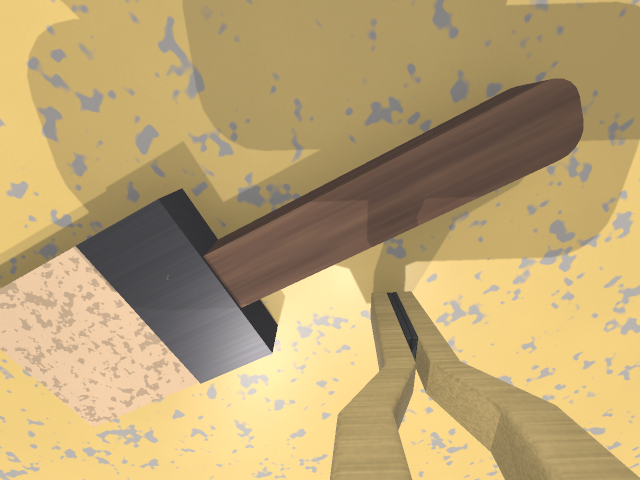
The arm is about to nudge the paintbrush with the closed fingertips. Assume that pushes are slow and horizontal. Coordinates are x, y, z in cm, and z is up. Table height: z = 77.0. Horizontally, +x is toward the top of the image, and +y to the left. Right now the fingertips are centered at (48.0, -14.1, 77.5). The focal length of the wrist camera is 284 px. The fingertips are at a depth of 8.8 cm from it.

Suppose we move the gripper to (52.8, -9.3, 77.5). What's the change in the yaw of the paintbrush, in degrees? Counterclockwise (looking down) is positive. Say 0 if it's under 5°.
35

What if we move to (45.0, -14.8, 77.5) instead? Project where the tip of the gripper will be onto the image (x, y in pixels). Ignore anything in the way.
(401, 379)

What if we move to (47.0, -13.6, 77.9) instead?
(374, 340)
